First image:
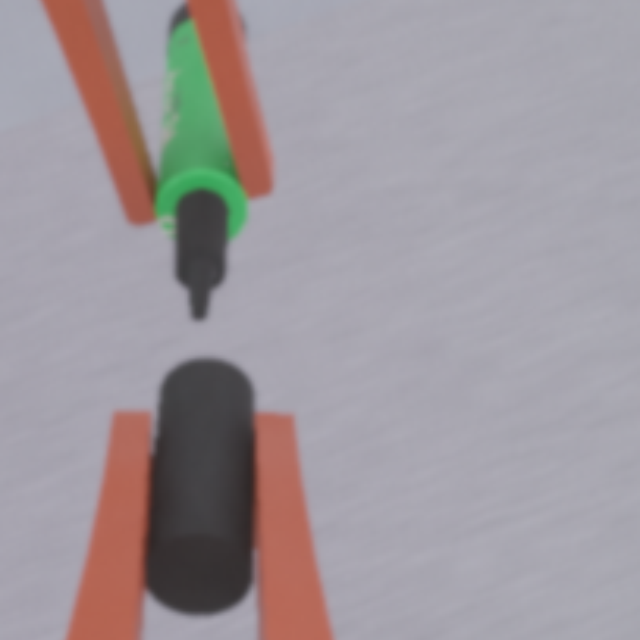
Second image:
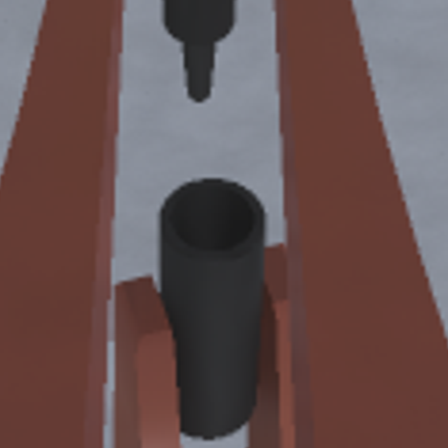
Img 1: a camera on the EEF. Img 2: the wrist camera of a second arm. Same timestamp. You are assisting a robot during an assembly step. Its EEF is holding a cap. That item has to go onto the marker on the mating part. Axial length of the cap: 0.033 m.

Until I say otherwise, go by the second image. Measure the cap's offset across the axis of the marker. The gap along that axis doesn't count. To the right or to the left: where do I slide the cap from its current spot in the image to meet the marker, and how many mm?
To the left, 2 mm
